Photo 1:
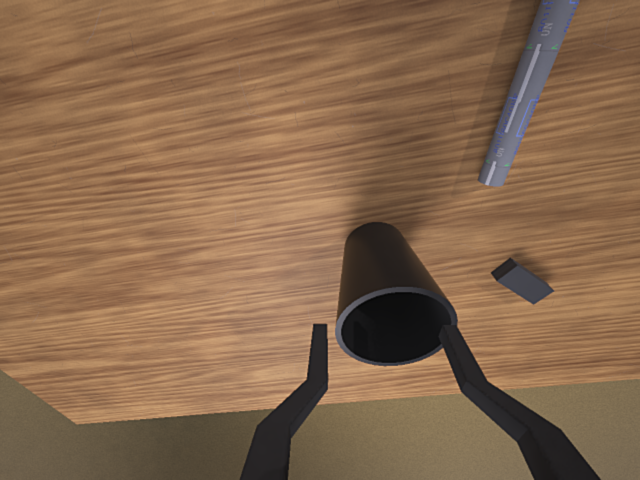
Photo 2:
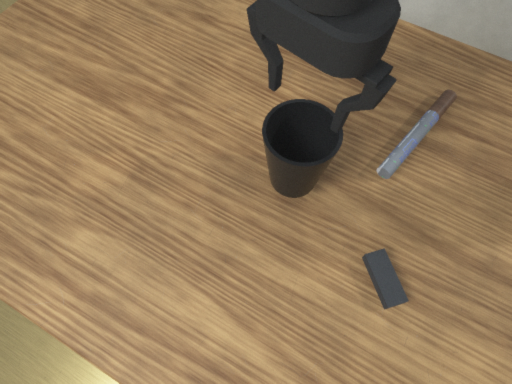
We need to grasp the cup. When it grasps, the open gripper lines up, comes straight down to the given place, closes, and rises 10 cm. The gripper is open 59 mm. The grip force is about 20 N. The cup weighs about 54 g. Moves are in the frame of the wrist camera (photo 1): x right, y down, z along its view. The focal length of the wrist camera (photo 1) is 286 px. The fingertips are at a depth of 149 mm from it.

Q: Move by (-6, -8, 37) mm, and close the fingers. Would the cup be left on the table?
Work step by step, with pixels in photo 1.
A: Open fingertips: (317, 299) and (407, 300)
Their height above the table: 60 mm
Way in: clear.
The fingers overlap it by 24 mm from their tips.
Width at the pads: 4 mm
Once gripped, the pads press on it head-on.
Weight: about 54 g
Center of mass: (382, 280), 32 mm horizontally from the middle of where it's gripped
The pads can hold that.
Answer: No.

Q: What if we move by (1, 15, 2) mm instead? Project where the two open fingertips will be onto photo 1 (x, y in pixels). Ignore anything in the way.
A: (328, 356) and (439, 357)

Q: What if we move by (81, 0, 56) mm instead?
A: (437, 305) and (520, 306)

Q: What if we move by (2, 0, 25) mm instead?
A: (329, 317) and (426, 318)

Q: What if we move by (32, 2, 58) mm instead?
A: (369, 307) and (451, 308)

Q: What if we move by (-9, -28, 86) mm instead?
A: (313, 262) and (385, 263)

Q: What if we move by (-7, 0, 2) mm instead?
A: (313, 328) and (425, 329)

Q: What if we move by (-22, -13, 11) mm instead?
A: (287, 299) and (392, 301)

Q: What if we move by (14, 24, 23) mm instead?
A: (350, 357) and (448, 358)
